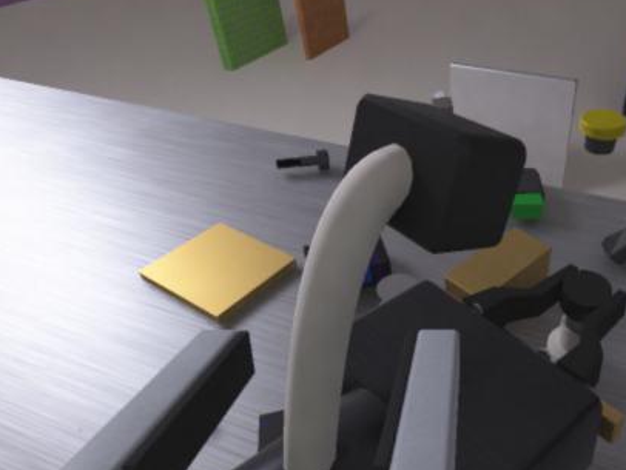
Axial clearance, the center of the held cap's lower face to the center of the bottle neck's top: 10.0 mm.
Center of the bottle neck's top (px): (579, 323)
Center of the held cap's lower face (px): (583, 304)
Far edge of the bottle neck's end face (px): (582, 310)
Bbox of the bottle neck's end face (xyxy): [561, 309, 598, 337]
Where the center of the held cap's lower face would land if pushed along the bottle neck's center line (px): (580, 320)
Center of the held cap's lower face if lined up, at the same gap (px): (582, 307)
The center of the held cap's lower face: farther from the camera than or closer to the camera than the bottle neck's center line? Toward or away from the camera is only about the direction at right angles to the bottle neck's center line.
Farther
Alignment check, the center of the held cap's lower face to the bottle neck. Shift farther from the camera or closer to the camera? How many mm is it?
Closer, 1.8 mm
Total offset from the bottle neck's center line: 1.9 mm
